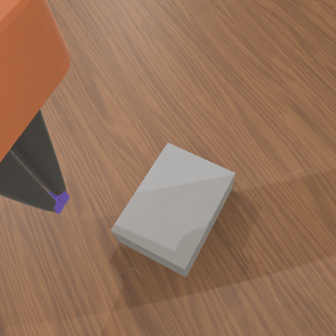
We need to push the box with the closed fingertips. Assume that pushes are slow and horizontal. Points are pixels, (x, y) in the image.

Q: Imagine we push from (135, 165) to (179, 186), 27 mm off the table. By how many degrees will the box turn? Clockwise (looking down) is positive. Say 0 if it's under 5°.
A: 14
